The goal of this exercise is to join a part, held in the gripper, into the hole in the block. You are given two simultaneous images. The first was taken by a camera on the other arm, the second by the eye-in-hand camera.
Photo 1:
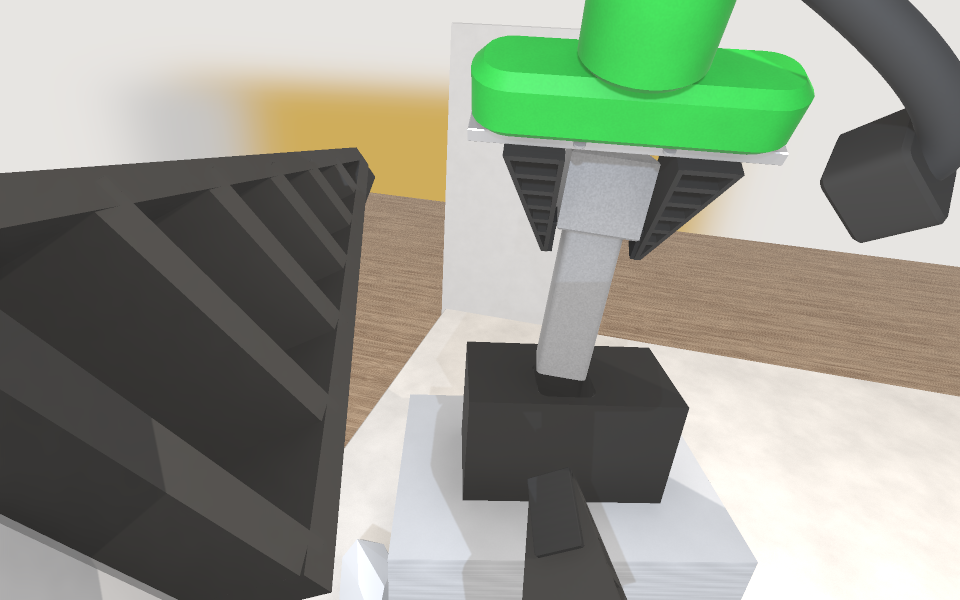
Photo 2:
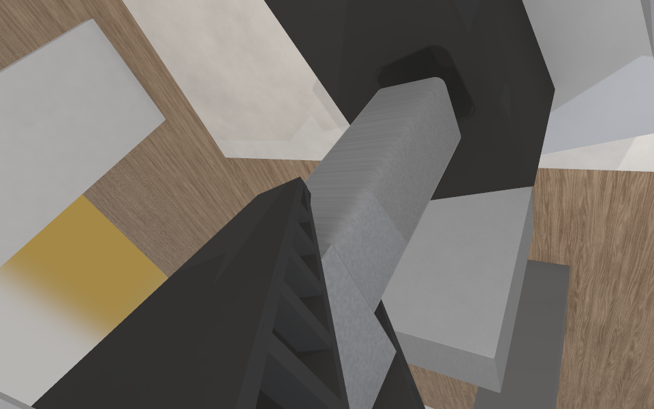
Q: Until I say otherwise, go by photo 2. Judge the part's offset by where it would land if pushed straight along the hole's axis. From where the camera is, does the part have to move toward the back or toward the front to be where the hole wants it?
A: front
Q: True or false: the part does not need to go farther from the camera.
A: True
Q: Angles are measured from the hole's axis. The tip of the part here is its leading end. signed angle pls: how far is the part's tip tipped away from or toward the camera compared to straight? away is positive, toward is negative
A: +2°
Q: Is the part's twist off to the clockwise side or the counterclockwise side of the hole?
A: clockwise
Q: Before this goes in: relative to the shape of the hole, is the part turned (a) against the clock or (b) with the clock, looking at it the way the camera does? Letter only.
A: b
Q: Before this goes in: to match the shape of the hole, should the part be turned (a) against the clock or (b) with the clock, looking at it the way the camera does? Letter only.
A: a
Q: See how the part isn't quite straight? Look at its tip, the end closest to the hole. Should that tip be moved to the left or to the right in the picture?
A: Left
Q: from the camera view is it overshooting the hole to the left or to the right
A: to the right
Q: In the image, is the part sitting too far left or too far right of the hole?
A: Right
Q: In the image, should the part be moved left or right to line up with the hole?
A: Left
